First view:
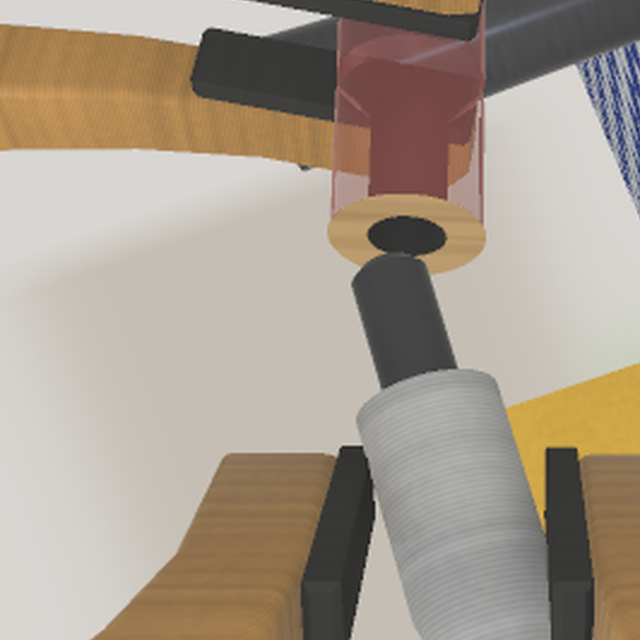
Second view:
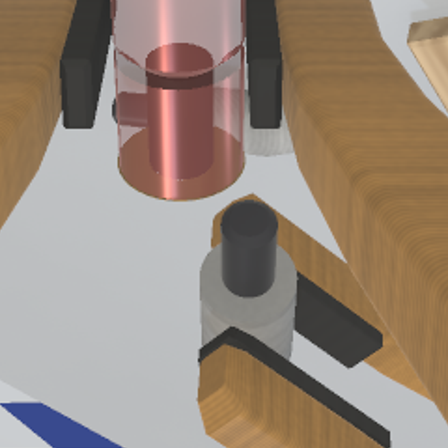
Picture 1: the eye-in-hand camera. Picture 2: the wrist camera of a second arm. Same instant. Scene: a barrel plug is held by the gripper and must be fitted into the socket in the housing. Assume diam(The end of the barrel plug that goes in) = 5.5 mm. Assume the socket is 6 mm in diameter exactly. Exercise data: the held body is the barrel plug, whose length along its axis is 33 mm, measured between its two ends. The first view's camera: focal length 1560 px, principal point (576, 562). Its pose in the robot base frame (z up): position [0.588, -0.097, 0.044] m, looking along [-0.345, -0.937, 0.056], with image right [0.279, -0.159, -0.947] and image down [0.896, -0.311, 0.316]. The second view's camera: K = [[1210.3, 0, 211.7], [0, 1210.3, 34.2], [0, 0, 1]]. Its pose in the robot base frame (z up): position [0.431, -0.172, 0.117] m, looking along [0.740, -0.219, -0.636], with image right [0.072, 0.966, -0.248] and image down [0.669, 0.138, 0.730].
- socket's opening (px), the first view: (407, 236)
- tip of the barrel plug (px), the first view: (386, 267)
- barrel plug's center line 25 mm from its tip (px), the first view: (483, 592)
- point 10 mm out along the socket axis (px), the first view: (404, 355)
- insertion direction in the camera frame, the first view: [-0.01, -0.95, 0.32]
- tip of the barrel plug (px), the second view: (249, 219)
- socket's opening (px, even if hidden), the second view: (181, 159)
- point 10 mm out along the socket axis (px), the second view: (183, 239)
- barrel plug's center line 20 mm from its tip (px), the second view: (247, 320)
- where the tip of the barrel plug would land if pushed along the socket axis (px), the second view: (250, 167)
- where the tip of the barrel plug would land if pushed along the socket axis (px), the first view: (388, 189)
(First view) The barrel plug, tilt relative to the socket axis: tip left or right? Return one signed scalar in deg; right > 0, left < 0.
-16
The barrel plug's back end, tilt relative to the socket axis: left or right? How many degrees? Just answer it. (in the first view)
right, 16 degrees
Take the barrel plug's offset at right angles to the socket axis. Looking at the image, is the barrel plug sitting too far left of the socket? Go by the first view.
Yes
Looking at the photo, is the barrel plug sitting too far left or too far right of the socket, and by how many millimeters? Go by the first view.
Too far left, 1 mm
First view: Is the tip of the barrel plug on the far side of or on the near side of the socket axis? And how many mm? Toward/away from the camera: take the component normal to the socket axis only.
near side, 6 mm
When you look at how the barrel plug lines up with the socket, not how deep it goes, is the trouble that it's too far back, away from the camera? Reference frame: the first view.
No
